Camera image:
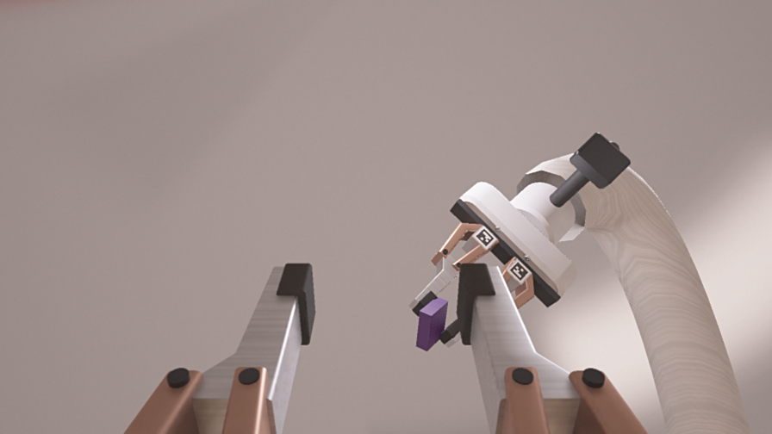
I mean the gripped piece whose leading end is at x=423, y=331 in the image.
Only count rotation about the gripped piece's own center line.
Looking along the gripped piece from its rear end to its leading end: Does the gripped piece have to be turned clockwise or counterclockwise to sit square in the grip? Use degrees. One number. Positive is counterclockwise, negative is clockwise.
32
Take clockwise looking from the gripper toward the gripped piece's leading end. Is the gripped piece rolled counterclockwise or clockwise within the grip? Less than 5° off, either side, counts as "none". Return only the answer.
Clockwise
